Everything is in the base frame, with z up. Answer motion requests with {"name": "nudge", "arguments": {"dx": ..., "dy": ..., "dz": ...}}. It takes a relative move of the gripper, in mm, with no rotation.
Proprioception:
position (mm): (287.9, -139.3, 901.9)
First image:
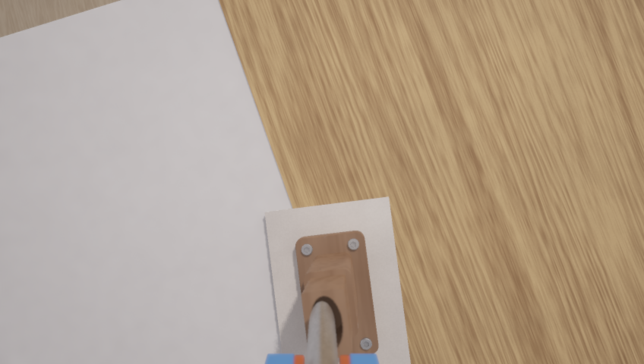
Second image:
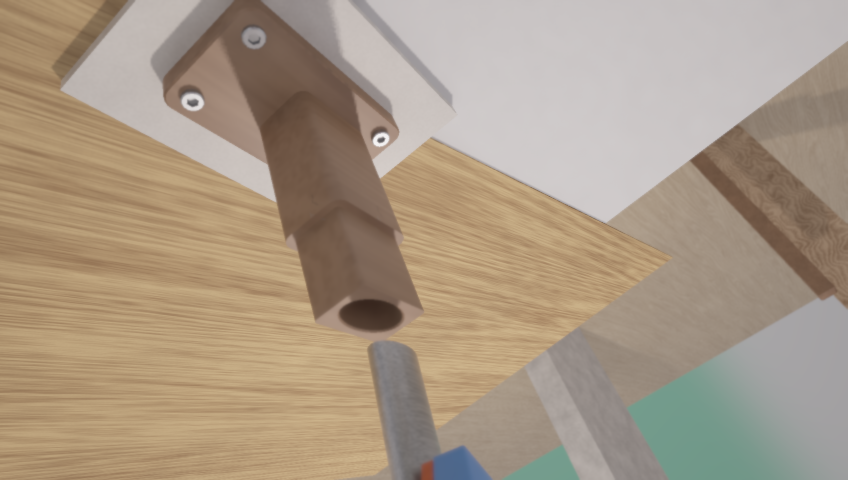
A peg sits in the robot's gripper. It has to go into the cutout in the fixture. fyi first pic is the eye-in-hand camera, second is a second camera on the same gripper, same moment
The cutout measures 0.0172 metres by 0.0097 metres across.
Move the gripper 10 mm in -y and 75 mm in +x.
{"name": "nudge", "arguments": {"dx": 75.0, "dy": -10.0, "dz": 0.0}}
